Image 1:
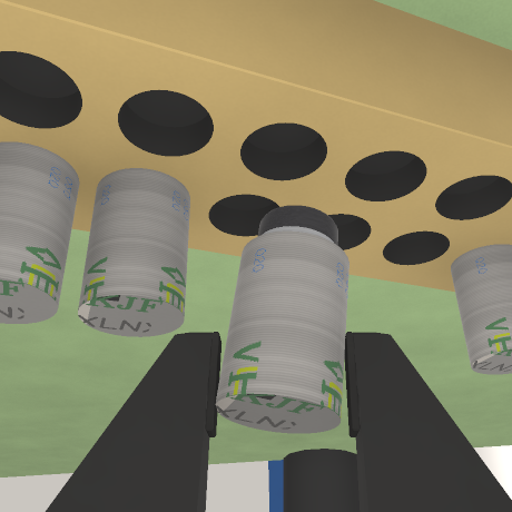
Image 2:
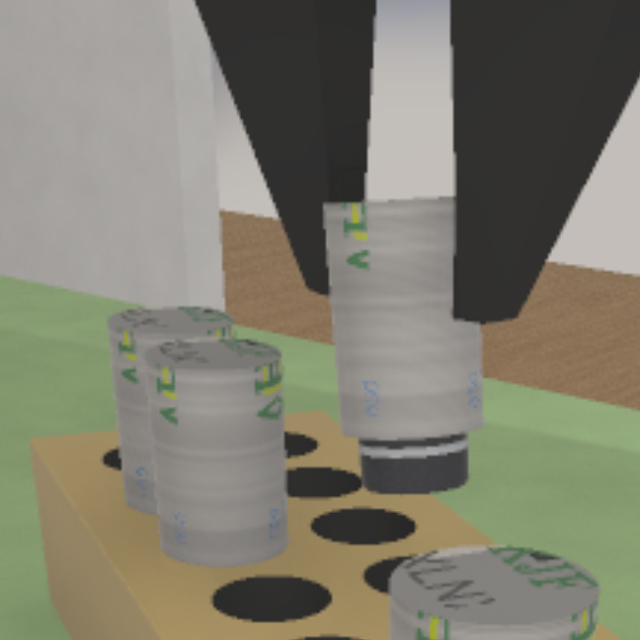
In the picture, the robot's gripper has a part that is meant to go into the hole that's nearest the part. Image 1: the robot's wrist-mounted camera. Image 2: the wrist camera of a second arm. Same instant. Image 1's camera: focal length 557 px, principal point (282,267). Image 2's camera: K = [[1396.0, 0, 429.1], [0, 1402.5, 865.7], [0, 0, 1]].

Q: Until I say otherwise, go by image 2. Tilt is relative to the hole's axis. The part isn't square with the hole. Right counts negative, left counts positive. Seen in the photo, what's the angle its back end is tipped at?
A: 4.3°
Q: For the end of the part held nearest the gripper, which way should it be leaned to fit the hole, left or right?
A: right
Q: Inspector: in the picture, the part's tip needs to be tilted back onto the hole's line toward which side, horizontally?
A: Left
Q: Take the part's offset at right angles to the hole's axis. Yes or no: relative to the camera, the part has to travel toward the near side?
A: No
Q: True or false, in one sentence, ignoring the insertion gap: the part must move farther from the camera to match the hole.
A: True, it must move farther from the camera.
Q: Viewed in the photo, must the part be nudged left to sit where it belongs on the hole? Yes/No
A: No
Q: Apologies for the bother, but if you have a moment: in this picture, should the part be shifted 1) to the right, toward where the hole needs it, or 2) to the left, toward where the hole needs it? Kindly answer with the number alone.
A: 1
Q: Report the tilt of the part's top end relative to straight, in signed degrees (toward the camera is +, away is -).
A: -7.6°
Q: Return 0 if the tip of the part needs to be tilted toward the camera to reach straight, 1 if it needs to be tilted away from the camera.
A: 1
